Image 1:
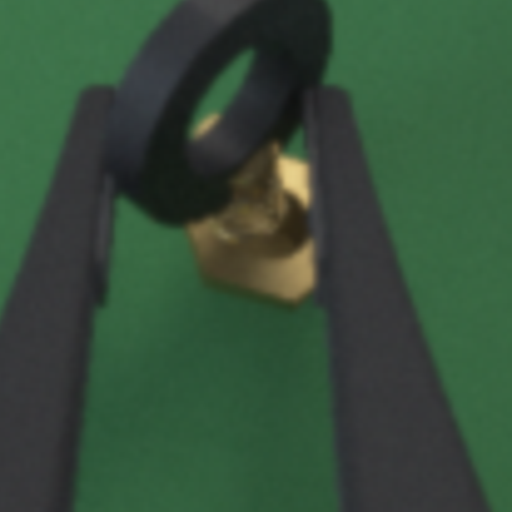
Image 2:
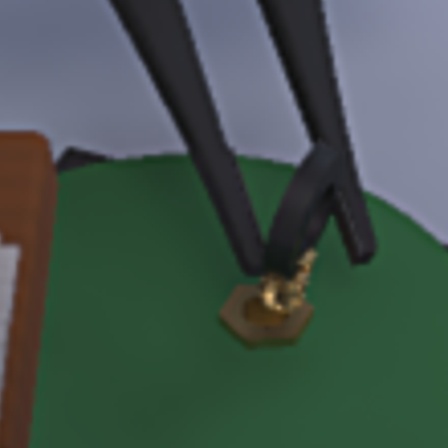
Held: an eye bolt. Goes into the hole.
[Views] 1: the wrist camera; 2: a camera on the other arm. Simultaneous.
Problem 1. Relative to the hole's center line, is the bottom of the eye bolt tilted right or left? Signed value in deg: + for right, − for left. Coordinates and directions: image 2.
-14
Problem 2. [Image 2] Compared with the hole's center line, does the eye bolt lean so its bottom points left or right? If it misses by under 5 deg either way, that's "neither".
Left
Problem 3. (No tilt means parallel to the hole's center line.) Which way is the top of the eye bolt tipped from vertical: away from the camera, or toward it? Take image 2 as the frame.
away
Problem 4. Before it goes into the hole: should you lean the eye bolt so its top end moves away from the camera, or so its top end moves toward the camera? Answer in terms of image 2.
toward
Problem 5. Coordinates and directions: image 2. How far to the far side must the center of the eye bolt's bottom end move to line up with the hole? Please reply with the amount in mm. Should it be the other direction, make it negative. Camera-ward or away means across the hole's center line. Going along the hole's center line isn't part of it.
-1
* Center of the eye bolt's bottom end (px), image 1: (245, 206)
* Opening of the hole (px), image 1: (267, 221)
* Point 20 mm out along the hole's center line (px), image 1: (303, 102)
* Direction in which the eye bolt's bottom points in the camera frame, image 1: [0.12, 0.64, 0.76]
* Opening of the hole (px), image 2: (265, 310)
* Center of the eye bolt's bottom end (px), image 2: (278, 298)
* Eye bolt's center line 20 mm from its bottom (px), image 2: (307, 206)
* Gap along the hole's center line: 2 mm
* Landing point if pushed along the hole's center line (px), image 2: (278, 307)
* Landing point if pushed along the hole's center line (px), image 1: (242, 218)
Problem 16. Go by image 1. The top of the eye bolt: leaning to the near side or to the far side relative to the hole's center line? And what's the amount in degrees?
4 deg to the near side
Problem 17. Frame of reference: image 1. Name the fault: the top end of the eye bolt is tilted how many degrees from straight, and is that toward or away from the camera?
4 degrees toward the camera
